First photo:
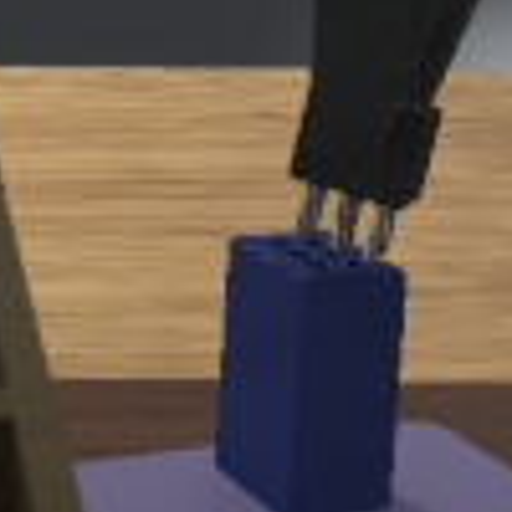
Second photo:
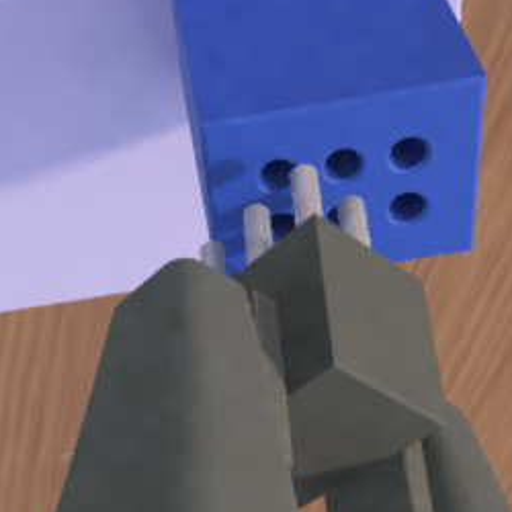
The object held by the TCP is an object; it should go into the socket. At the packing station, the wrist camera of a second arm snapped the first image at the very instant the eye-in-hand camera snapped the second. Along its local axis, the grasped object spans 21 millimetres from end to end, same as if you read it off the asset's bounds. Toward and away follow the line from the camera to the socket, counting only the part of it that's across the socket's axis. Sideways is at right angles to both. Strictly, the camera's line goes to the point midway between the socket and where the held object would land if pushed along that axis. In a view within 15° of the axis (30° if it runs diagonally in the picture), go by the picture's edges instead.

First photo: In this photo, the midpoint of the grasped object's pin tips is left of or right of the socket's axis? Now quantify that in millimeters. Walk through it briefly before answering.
Tip at (340, 244), socket at (316, 253)
Gap along the axis ≈ 2.6 mm
Pushed straight in, it lands at (338, 263)
Its miss has a component of 23.1 px right
Scale that way ≈ 7.28 px/mm
Offset = 23.1 / 7.28 = 3.2 mm
=> 3.2 mm right
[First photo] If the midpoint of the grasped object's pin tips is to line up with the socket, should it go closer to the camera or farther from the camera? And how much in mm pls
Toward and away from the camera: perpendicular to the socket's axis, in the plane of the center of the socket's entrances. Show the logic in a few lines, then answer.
The first photo: tip at (340, 244), socket at (316, 253)
The second photo: tip at (279, 227), socket at (343, 193)
Let g be the gap along the axis, d the offset away from the first photo's camera, and s the offset to the right in the first photo
s ≈ 3.2 mm
In the first photo it looks 1.4 mm out along the axis: 0.96 g + 0.26 d = 1.4
In the second photo it looks -5.4 mm across the axis (right is positive): 0.71 d - 0.7 s = -5.4
Solving: g = 2.7 mm, d = -4.5 mm
=> 4.5 mm farther
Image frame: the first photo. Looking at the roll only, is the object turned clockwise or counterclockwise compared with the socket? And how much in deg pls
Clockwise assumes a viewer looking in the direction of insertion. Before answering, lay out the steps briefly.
Across its tip, its midline runs from (300, 231) to (380, 258)
Matched to the socket, that would run from (319, 230) to (361, 259)
So it's rolled about 43° counterclockwise
=> 43° counterclockwise
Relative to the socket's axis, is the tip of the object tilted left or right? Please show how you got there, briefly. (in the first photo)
Tip at (340, 244)
10 mm back along its center line: (357, 174)
If it were straight, that would be at (345, 172)
The difference has a component of 12.7 px right
At about 7.39 px/mm, that's 12.7 / 7.39 = 1.7 mm
Its tail end leans asin(1.7 / 10) = 10° that way, so its tip points left
=> Left
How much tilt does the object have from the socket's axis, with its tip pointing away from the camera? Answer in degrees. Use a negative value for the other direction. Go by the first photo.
-1
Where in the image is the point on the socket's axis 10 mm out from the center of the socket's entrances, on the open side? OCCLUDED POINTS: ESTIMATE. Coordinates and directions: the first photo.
(321, 182)
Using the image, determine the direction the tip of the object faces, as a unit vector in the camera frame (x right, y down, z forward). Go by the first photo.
[-0.23, 0.97, 0.08]
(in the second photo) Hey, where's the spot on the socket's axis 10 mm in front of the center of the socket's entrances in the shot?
(368, 271)
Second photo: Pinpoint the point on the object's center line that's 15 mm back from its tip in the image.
(295, 379)
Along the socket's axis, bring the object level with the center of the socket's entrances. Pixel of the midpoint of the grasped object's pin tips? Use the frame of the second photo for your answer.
(274, 208)
